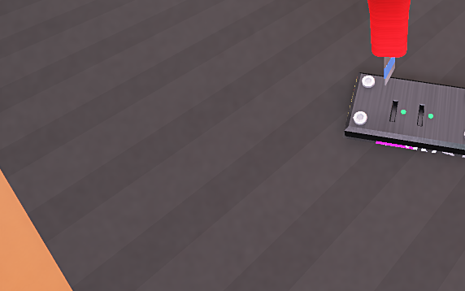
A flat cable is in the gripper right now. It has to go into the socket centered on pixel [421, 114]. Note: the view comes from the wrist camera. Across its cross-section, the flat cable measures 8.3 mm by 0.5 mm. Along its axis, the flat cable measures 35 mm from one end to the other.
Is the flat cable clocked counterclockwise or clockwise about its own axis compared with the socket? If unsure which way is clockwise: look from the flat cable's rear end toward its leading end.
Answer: Clockwise
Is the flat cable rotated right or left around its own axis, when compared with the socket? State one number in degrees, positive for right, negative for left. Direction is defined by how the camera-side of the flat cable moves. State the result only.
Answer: -15
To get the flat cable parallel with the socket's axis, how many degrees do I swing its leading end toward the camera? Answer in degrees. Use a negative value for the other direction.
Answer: -2
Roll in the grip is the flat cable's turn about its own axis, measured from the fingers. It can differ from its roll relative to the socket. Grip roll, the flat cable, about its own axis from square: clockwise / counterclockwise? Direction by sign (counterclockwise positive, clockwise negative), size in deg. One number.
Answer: -22
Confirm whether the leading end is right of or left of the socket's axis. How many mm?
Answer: Left, 13.5 mm
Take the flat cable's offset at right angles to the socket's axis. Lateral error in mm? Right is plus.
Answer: -13.5 mm
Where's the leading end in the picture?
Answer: [389, 76]
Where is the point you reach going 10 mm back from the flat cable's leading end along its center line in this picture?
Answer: [389, 59]
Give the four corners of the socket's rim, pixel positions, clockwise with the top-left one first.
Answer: [420, 104], [424, 105], [421, 125], [417, 125]
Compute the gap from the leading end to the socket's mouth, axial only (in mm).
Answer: 27.1 mm
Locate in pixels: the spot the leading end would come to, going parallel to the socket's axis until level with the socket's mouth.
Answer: [387, 113]
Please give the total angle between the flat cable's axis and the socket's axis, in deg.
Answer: 3 degrees
